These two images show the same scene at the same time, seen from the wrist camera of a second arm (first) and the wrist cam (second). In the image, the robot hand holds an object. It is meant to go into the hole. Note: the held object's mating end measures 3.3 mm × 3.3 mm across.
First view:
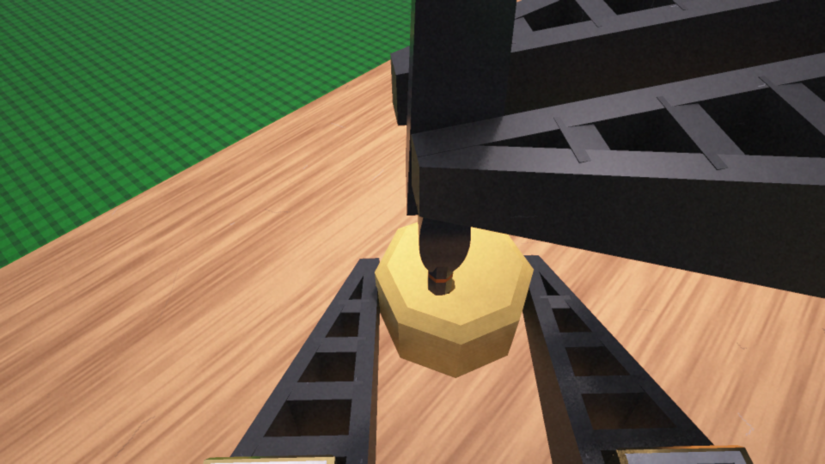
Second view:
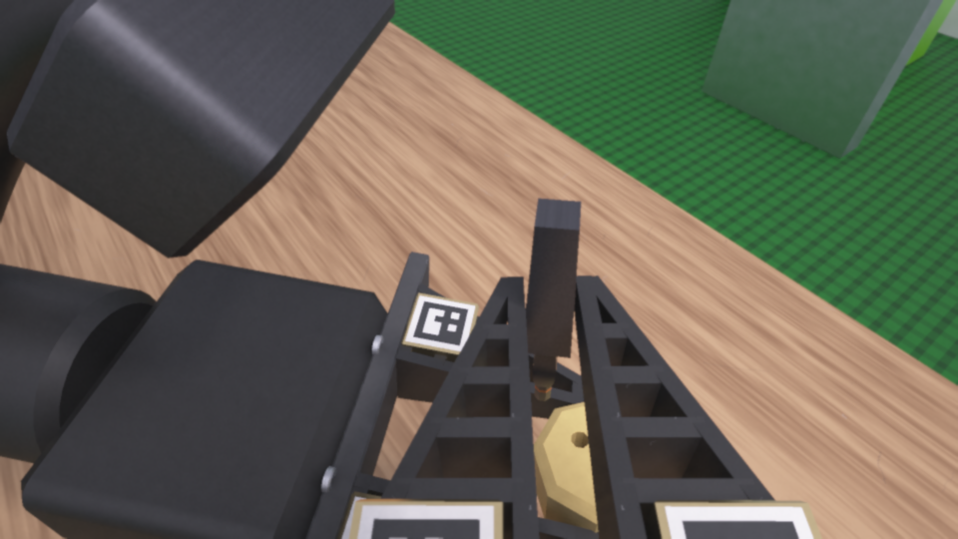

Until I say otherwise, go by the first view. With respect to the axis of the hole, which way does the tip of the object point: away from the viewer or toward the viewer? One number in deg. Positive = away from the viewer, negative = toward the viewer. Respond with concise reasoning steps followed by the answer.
If it were straight, the object would be seen about 33° from end-on
It's seen about 33° from end-on
Its back end leans 33 - 33 = 0°
Final answer: 0
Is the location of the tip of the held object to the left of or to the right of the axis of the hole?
Left
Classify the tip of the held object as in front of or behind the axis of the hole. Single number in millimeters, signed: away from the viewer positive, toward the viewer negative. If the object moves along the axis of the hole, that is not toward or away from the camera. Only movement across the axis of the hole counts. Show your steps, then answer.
The first view: tip at x=439, y=285, hole at x=443, y=284
The second view: tip at x=542, y=394, hole at x=580, y=439
Let g be the gap along the axis, d the offset away from the first view's camera, and s the offset to the right in the first view
s ≈ -0.7 mm
In the first view it looks -0.2 mm out along the axis: 0.55 g + 0.84 d + 0.01 s = -0.2
In the second view it looks -9.2 mm across the axis (right is positive): 1.0 d = -9.2
Solving: g = 13.7 mm, d = -9.2 mm
Final answer: -9.2
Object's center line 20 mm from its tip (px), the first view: x=446, y=184
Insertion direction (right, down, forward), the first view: [0.00, 0.64, 0.76]
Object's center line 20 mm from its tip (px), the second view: x=547, y=335
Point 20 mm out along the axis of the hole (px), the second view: x=589, y=390
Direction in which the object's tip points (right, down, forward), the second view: [0.03, 0.71, 0.71]
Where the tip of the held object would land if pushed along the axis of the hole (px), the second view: x=539, y=426
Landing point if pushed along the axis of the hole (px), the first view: x=436, y=331
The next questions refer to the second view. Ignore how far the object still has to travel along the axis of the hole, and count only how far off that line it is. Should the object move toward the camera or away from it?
toward
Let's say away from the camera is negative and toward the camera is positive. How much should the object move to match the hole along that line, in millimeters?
+1.4 mm
